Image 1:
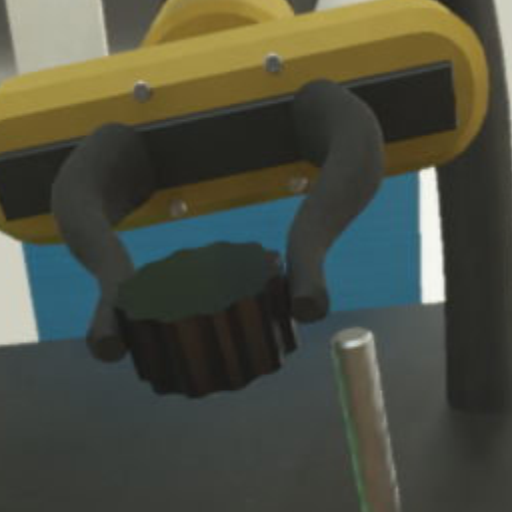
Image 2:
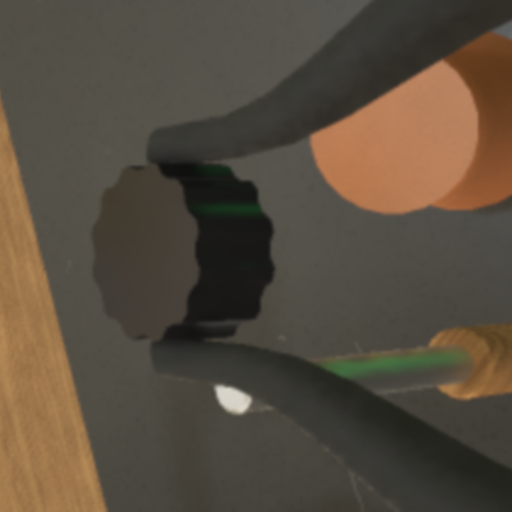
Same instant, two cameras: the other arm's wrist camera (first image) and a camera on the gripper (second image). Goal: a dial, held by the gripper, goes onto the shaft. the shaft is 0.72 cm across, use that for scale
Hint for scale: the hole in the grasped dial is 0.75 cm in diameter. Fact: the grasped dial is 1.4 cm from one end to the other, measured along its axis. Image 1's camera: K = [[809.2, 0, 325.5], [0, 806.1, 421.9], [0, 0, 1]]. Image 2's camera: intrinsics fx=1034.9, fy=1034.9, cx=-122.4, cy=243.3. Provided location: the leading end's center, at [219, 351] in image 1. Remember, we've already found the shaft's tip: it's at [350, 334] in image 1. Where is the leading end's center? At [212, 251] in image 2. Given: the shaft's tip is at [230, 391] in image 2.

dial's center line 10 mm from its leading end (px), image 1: [203, 298]
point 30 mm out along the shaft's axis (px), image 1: [318, 152]
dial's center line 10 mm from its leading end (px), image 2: [160, 252]
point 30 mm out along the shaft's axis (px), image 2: [81, 409]
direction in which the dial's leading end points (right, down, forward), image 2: [0.93, -0.01, 0.37]
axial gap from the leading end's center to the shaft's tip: 1.9 mm
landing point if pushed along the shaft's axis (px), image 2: [221, 251]
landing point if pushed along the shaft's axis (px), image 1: [221, 361]
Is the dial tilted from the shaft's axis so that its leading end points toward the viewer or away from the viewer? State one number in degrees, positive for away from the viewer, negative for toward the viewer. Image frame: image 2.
-7.2
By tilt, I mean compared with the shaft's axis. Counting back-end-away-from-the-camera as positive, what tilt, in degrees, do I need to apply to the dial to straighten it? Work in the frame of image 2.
-7.2 degrees
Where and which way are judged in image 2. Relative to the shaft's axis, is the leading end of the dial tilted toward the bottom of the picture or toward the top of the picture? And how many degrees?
down, 1.3 degrees
